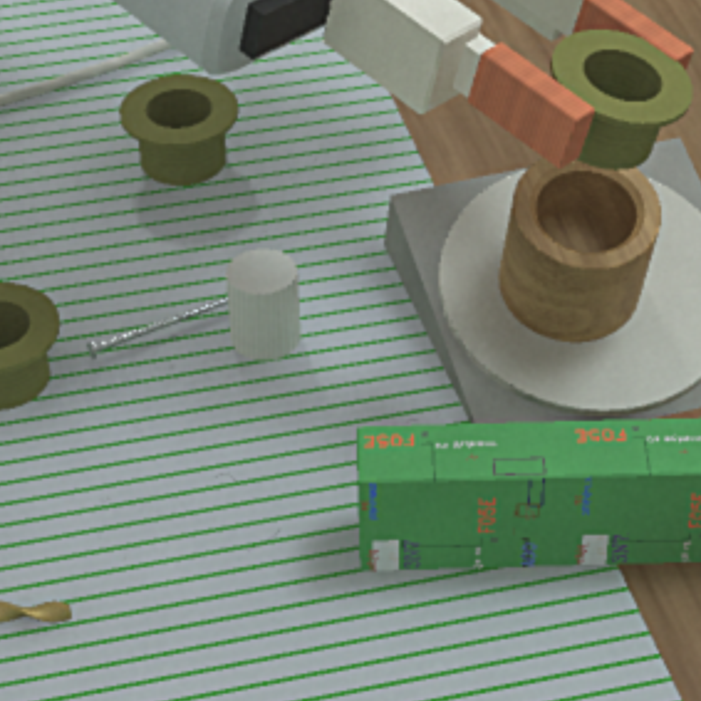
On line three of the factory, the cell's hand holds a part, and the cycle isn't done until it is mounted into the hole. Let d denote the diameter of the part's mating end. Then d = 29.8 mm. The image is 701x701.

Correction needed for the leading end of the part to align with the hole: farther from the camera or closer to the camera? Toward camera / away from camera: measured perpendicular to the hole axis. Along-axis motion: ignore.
farther
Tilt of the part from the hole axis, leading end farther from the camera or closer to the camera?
closer
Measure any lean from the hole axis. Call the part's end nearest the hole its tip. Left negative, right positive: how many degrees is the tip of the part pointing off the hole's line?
-5°
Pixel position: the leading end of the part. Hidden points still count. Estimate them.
[601, 135]
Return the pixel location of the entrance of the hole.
[587, 207]
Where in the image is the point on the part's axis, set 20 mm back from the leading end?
[621, 79]
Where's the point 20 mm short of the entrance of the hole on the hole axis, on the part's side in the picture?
[597, 165]
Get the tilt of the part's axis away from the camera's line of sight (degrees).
53 deg
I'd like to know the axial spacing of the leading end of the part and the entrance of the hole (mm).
37.6 mm
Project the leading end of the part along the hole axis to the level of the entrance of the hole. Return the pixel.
[582, 215]
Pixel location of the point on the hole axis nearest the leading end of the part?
[606, 127]
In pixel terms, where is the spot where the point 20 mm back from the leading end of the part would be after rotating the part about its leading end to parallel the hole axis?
[612, 89]
